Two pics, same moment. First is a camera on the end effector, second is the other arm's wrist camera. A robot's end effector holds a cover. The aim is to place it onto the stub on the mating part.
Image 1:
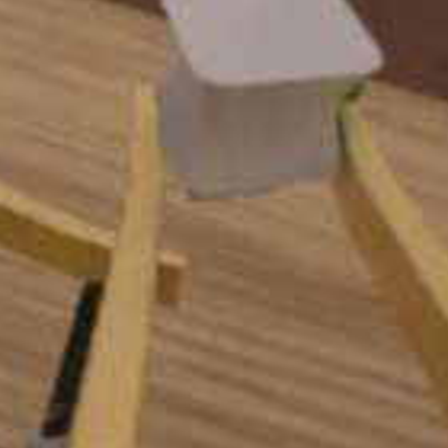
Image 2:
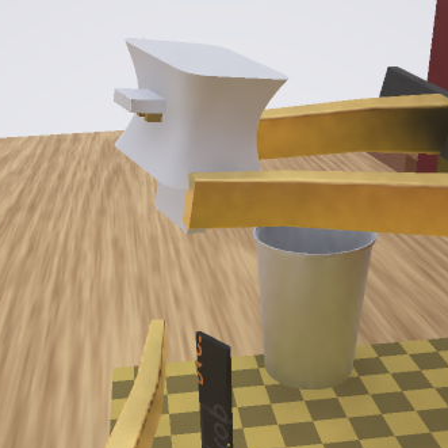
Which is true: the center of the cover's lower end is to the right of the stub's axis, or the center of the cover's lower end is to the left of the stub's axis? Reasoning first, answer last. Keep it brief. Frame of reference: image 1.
Leading end at (229, 187), stub at (112, 283)
Gap along the axis ≈ 27.7 mm
Pushed straight on, it lands at (190, 291)
Its miss has a component of 76.6 px right
Scale that way ≈ 4.9 px/mm
Offset = 76.6 / 4.9 = 15.6 mm
So: Right
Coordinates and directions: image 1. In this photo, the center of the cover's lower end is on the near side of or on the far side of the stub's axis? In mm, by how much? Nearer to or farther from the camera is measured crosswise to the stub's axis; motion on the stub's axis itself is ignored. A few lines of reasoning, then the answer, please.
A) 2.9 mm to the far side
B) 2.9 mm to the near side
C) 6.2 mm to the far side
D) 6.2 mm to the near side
Image 1: leading end at (229, 187), stub at (112, 283)
Image 2: leading end at (179, 219), stub at (212, 340)
Let g be the gap along the axis, d the offset away from image 1's camera, and s the offset to the right in image 1
s ≈ 15.6 mm
In image 1 it looks 24.3 mm out along the axis: 0.75 g + 0.66 d - 0.04 s = 24.3
In image 2 it looks -7.4 mm across the axis (right is positive): -1.0 d - 0.08 s = -7.4
Solving: g = 27.8 mm, d = 6.2 mm
So: C
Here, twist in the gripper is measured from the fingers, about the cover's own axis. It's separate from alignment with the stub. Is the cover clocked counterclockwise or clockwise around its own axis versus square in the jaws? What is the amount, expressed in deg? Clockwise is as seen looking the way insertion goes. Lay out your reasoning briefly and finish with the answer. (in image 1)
Across its leading end, its midline runs from (187, 192) to (270, 183)
Square in the fingers, that would run from (185, 186) to (272, 188)
So it's rolled about 10° counterclockwise
So: Counterclockwise, 10 degrees
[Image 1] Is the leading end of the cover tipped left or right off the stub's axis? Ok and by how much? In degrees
Right, 6 degrees
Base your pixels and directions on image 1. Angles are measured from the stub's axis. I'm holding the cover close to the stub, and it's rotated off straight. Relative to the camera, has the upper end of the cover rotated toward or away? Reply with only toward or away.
toward
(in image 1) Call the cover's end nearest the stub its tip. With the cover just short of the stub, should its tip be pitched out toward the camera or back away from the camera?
Out toward the camera
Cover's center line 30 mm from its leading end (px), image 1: (256, 67)
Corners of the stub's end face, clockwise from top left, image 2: (194, 333), (199, 330), (232, 347), (226, 350)
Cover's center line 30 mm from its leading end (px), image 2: (199, 101)
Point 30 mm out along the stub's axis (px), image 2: (208, 229)
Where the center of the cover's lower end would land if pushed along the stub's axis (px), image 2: (185, 314)
